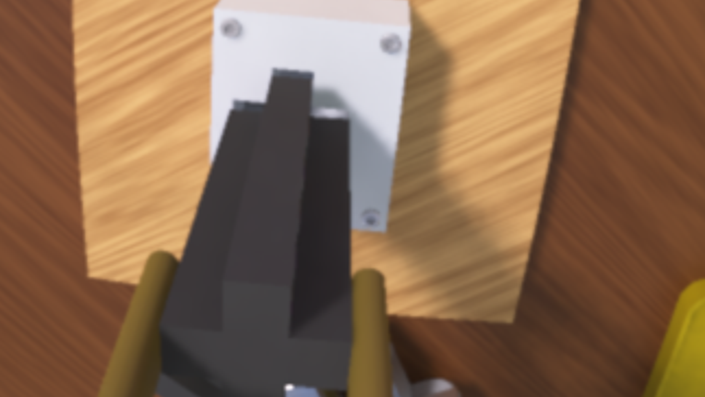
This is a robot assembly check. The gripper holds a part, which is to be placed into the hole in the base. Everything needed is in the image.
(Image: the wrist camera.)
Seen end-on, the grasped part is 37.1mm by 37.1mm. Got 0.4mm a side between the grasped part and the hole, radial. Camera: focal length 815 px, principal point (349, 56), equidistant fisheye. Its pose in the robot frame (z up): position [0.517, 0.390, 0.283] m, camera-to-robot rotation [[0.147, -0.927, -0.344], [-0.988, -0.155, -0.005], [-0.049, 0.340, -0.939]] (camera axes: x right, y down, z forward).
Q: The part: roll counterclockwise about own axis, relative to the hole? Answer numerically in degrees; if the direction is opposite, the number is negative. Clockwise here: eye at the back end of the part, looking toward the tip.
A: 0

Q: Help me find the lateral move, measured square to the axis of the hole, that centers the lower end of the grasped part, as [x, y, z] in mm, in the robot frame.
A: [-2.4, 0.8, 0.0]

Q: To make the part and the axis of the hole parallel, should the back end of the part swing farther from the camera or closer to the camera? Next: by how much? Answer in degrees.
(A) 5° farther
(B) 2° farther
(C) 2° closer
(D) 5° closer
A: B

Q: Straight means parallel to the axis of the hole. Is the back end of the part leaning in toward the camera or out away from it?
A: toward

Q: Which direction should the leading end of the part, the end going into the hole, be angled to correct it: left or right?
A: right

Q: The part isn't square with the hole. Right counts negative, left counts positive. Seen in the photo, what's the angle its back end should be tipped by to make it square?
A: 3°

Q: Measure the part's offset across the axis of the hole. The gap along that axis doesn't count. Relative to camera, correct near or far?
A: Far

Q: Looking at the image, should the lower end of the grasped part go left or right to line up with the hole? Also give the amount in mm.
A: 0 mm

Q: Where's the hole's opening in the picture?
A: (289, 124)

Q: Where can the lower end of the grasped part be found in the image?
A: (288, 132)

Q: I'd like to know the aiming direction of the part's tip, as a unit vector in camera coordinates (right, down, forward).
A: [0.00, -0.33, 0.94]

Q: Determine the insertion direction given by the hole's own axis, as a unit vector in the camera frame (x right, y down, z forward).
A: [0.05, -0.34, 0.94]

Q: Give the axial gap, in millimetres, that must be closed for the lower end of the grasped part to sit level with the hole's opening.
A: 11 mm

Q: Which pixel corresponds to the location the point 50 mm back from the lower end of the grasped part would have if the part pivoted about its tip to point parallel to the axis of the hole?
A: (265, 216)

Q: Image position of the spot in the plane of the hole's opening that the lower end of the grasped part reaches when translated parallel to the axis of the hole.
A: (292, 117)

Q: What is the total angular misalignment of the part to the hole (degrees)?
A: 3°
